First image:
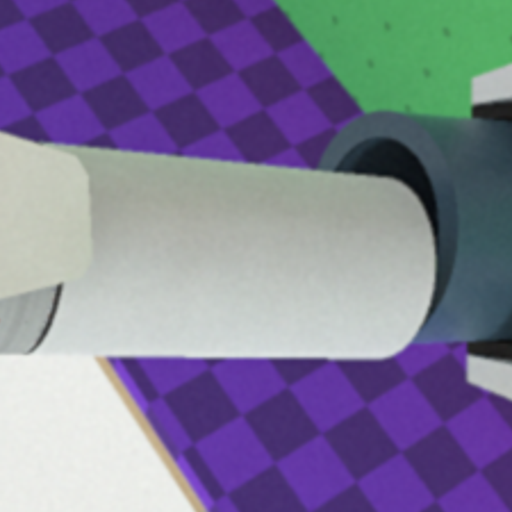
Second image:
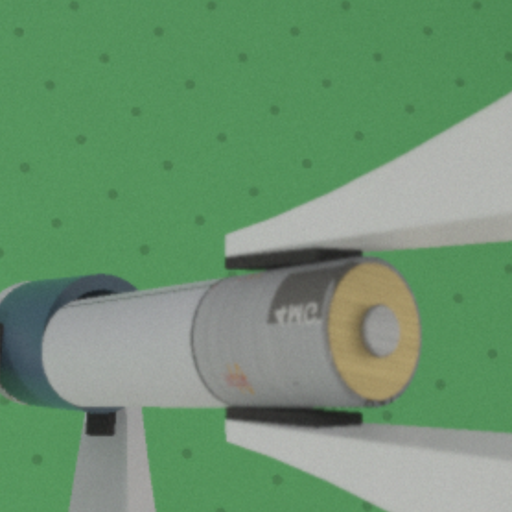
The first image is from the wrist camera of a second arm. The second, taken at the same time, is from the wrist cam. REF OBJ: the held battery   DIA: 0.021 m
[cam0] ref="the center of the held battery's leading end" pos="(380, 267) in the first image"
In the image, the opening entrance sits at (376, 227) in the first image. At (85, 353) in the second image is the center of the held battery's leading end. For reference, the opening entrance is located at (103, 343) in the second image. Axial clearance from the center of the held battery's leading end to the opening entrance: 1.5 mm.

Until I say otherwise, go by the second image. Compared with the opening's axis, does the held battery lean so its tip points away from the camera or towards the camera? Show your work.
Tip at (85, 353)
50 mm back along its center line: (270, 339)
If it were straight, that would be at (258, 356)
The difference has a component of 13.1 px away from the camera
At about 4.92 px/mm, that's 13.1 / 4.92 = 2.7 mm
Its rear end leans asin(2.7 / 50) = 3° that way, so its tip points towards the camera
Answer: Towards

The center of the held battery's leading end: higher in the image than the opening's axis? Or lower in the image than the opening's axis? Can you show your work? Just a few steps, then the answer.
Tip at (85, 353), opening at (103, 343)
Gap along the axis ≈ 1.5 mm
Pushed straight in, it lands at (81, 353)
Its miss has a component of 9.9 px down in the image
Scale that way ≈ 5.04 px/mm
Offset = 9.9 / 5.04 = 2.0 mm
Answer: Lower

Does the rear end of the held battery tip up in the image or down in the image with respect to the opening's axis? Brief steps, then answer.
Tip at (85, 353)
50 mm back along its center line: (270, 339)
If it were straight, that would be at (258, 356)
The difference has a component of 17.8 px up in the image
At about 6.51 px/mm, that's 17.8 / 6.51 = 2.7 mm
Its rear end leans asin(2.7 / 50) = 3° that way, so its tip points down in the image
Answer: Up

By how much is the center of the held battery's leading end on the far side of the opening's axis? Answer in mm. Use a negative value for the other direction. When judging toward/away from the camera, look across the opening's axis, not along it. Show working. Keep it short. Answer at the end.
The second image: tip at (85, 353), opening at (103, 343)
The first image: tip at (380, 267), opening at (376, 227)
Let g be the gap along the axis, d the offset away from the second image's camera, and s the offset downward in the second image
s ≈ 2.0 mm
In the second image it looks -3.3 mm out along the axis: 0.54 g + 0.84 d - 0.01 s = -3.3
In the first image it looks -0.5 mm out along the axis: 0.76 g + 0.09 d - 0.64 s = -0.5
Solving: g = 1.6 mm, d = -4.9 mm
Answer: -4.9
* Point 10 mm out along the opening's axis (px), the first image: (309, 226)
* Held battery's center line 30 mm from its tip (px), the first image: (147, 254)
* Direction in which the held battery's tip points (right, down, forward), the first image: [0.85, 0.07, 0.52]
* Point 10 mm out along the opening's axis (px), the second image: (131, 343)
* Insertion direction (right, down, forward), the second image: [-0.51, -0.01, 0.86]
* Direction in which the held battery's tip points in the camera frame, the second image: [-0.55, 0.05, 0.83]
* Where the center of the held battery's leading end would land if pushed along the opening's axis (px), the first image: (389, 267)

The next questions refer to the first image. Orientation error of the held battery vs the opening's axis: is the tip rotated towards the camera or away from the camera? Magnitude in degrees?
Towards, 3°

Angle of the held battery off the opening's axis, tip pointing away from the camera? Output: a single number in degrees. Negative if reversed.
-3
